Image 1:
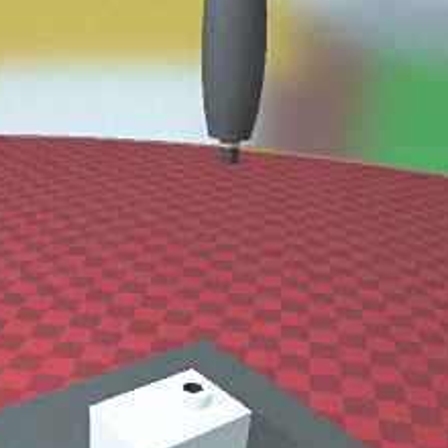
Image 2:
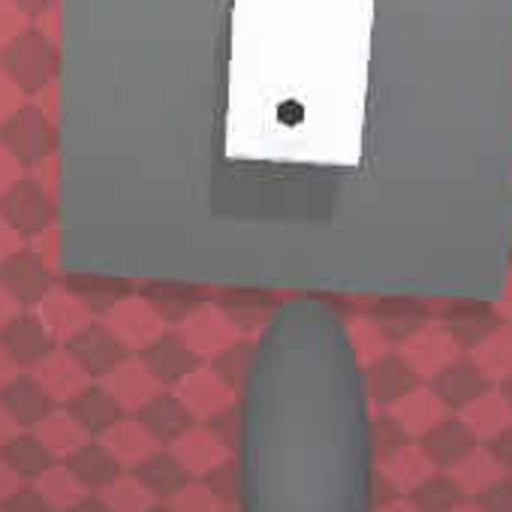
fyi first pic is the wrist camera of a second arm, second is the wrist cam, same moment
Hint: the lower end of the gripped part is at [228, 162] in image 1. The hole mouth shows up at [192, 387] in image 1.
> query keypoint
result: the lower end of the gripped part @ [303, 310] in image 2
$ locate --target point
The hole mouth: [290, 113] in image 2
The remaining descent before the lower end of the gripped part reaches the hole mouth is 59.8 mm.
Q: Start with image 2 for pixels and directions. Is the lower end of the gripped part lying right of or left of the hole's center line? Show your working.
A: Tip at [303, 310], hole at [290, 113]
Gap along the axis ≈ 59.8 mm
Pushed straight in, it lands at [302, 160]
Its miss has a component of 12.4 px right
Scale that way ≈ 5.36 px/mm
Offset = 12.4 / 5.36 = 2.3 mm
So: right
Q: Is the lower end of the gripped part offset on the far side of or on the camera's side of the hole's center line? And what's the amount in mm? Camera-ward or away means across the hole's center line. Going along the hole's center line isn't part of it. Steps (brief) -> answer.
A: Image 2: tip at [303, 310], hole at [290, 113]
Image 1: tip at [228, 162], hole at [192, 387]
Let g be the gap along the axis, d the offset away from image 2's camera, and s the offset to the right in image 2
s ≈ 2.3 mm
In image 2 it looks 27.1 mm out along the axis: 0.3 g + 0.95 d - 0.02 s = 27.1
In image 1 it looks 54.6 mm out along the axis: 0.84 g + 0.39 d + 0.39 s = 54.6
Solving: g = 59.4 mm, d = 9.8 mm
So: far side, 9.8 mm
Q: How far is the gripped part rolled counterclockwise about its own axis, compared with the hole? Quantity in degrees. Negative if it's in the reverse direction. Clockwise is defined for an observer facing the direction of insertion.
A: 0
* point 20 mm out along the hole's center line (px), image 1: [197, 321]
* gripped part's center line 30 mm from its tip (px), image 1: [234, 38]
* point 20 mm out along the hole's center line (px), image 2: [289, 149]
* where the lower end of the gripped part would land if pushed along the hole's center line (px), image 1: [212, 372]
